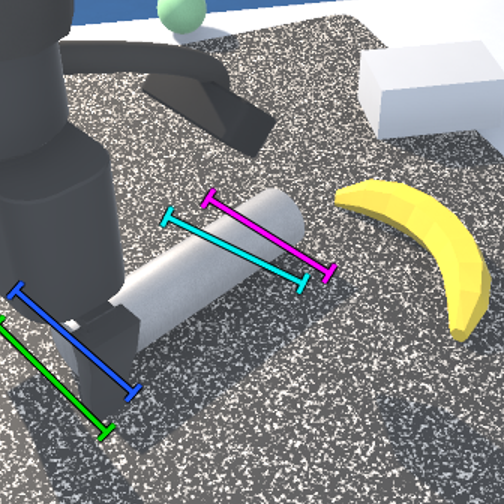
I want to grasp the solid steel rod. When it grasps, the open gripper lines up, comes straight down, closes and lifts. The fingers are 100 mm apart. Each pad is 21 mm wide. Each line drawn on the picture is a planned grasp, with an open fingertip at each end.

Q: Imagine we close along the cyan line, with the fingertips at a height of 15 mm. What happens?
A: It swings in the fingers, since they grip too far from its center of mass.
